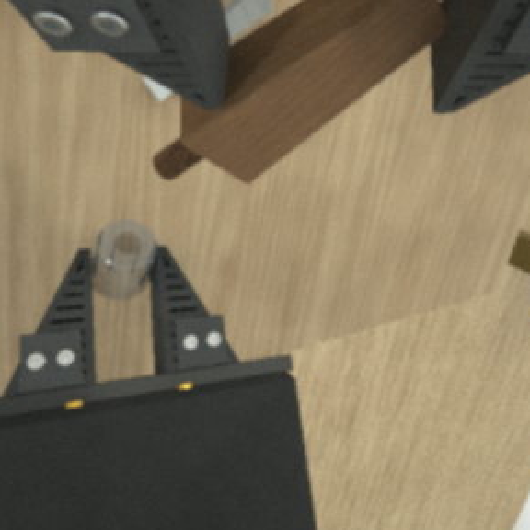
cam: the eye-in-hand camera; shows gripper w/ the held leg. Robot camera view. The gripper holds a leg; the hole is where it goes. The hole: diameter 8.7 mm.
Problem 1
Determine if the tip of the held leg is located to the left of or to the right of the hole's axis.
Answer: right
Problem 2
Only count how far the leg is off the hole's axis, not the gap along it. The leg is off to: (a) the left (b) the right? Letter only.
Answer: b
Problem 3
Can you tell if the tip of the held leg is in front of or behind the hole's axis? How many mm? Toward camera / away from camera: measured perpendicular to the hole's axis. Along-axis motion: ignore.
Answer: in front, 6 mm
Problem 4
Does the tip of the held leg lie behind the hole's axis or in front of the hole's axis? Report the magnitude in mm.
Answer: in front, 6 mm
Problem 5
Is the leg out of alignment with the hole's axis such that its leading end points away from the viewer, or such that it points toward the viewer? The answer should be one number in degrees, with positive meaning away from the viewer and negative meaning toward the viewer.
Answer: -7
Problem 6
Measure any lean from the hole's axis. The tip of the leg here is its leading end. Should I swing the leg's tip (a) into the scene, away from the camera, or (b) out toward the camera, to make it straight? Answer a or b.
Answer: a
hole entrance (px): (128, 243)
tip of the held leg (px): (163, 167)
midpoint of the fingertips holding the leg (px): (328, 74)
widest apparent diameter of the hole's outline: 26 px
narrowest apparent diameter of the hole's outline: 22 px
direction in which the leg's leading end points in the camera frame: [-0.79, 0.41, 0.46]
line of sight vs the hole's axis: 30°
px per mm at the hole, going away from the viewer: 2.5
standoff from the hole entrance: 53 mm
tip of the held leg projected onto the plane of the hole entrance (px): (135, 261)
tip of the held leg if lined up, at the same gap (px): (153, 145)
